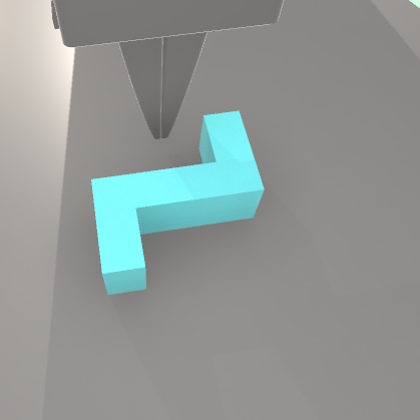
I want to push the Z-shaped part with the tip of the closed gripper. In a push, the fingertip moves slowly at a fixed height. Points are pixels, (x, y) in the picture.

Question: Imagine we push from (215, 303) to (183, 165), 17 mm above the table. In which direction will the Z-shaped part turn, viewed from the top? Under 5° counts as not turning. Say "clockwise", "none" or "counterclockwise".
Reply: counterclockwise
